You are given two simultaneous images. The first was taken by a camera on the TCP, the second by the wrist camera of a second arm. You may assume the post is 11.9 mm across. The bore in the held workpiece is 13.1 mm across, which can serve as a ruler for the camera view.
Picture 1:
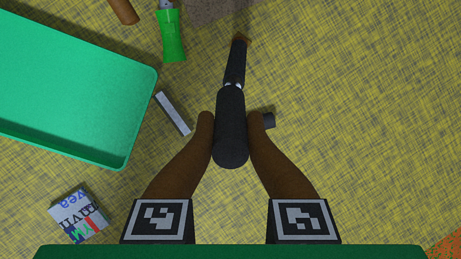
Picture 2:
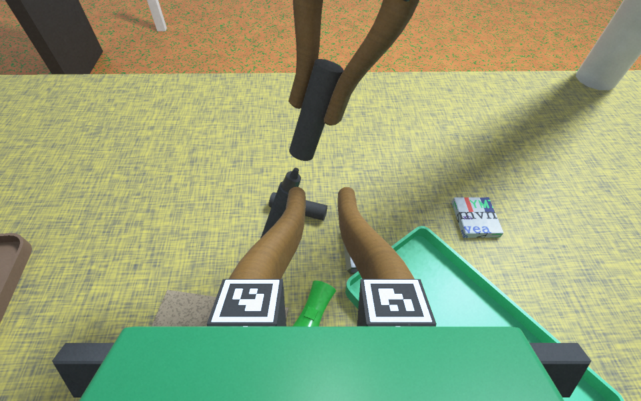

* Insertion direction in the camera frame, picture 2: [-0.33, 0.68, 0.66]
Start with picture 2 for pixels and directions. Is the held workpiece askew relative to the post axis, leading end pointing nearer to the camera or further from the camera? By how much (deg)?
Nearer, 3°
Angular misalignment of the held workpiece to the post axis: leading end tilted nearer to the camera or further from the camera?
Nearer
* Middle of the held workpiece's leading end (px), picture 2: (301, 153)
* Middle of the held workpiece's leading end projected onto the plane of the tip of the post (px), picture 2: (294, 171)
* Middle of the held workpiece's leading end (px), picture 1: (230, 97)
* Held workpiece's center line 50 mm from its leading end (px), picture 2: (325, 77)
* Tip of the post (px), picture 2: (296, 169)
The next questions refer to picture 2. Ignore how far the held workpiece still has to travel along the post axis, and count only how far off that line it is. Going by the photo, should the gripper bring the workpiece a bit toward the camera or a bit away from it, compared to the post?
A bit away from the camera, 2.7 mm.
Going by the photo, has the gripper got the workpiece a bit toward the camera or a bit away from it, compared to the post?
A bit toward the camera, 2.7 mm.
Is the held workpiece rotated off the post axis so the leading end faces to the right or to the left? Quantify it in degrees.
Right, 3°
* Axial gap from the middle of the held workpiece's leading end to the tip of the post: 14.8 mm
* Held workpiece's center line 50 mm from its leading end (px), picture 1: (230, 145)
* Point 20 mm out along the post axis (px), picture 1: (230, 105)
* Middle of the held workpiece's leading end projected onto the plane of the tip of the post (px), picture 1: (231, 88)
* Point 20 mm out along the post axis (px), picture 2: (305, 145)
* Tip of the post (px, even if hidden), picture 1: (232, 92)
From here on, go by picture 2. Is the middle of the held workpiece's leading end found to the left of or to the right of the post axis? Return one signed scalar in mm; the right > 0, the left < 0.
-0.7
